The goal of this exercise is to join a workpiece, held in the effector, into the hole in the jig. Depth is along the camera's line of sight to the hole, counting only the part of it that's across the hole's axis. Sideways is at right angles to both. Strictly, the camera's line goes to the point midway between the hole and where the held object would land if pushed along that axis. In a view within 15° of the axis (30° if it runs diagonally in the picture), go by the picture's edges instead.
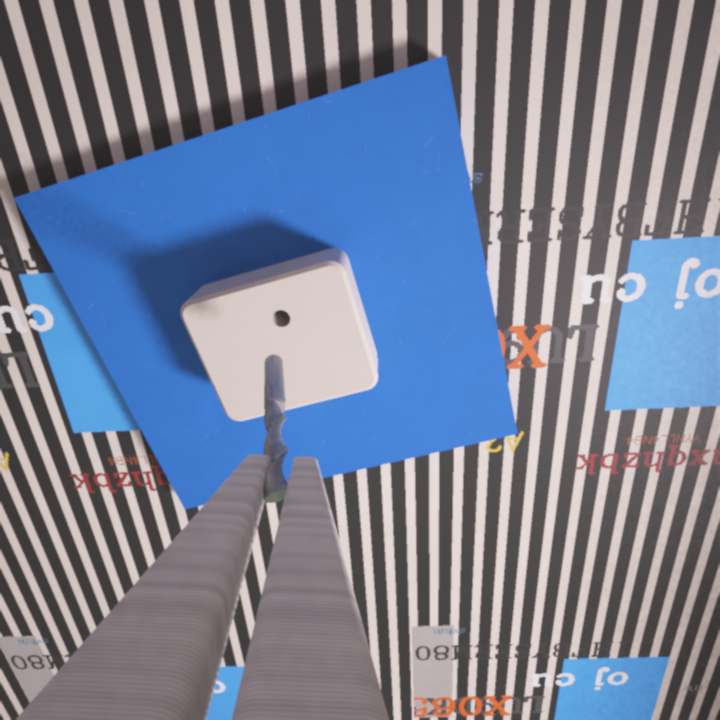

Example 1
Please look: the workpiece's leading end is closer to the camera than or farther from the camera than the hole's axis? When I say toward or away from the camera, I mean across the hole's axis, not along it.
farther
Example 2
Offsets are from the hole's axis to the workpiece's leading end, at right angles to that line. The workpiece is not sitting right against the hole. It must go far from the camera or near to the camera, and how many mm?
Near to the camera, by 7.1 mm.
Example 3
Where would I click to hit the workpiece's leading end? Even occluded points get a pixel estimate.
(273, 362)
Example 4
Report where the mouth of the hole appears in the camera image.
(281, 318)
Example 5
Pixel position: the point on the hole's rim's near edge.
(284, 310)
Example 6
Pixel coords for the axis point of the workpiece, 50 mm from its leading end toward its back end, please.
(275, 441)
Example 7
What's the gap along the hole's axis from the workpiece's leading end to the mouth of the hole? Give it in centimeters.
2.24 cm
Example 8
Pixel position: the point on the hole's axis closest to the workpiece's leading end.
(271, 340)
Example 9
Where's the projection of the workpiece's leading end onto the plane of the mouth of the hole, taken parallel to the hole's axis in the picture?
(283, 337)
